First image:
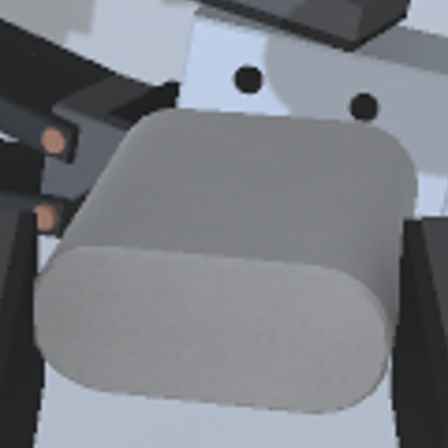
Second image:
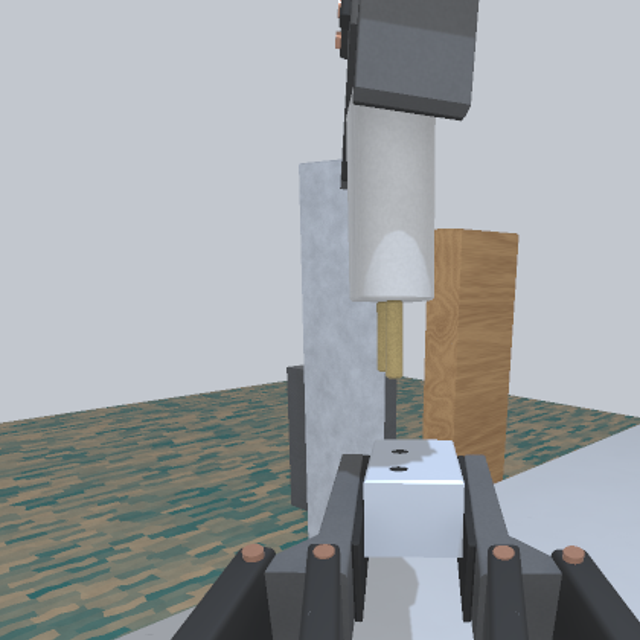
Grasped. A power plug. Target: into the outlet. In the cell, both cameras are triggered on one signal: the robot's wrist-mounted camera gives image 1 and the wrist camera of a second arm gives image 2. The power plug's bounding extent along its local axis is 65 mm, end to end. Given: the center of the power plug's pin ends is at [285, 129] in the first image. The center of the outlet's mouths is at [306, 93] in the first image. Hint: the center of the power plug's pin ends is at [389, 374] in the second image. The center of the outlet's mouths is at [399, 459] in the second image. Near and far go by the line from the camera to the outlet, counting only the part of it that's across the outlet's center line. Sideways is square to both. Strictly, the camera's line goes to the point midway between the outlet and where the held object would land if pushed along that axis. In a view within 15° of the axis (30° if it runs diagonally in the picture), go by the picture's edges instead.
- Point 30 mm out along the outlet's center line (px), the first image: [273, 163]
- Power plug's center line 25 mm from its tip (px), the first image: [259, 195]
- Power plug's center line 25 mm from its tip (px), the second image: [389, 275]
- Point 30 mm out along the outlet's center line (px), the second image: [399, 347]
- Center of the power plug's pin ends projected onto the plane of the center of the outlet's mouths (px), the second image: [389, 459]
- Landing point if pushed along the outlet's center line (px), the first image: [309, 78]
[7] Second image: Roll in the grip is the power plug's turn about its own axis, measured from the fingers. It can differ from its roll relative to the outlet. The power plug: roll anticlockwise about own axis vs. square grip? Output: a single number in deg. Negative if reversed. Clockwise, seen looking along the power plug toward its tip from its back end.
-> 0
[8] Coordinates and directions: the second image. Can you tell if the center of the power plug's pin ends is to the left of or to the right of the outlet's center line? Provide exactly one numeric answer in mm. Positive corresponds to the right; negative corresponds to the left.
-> -2.6
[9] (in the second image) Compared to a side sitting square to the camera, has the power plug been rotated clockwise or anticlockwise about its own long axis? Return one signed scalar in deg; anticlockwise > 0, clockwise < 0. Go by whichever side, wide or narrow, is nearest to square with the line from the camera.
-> 7
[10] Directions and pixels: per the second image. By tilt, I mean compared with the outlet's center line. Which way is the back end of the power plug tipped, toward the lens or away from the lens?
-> Away from the lens
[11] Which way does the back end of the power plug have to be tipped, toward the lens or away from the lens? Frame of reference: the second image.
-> Toward the lens
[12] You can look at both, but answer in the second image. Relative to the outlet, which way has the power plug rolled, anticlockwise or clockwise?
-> Anticlockwise
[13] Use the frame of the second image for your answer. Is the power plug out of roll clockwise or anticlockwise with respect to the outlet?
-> Anticlockwise
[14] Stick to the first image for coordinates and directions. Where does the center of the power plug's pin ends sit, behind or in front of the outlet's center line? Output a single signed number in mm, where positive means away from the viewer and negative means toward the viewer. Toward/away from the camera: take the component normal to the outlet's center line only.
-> -2.5
